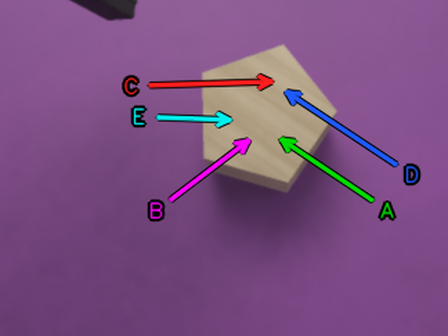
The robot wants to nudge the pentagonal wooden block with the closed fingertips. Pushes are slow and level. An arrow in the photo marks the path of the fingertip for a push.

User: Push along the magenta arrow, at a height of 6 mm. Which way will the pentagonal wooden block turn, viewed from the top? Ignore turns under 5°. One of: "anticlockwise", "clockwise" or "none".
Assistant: none
